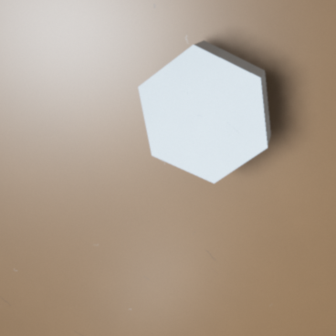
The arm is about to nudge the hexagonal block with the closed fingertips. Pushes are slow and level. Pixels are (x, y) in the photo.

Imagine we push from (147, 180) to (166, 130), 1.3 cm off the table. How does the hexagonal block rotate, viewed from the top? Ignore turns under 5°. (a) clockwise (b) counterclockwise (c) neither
a
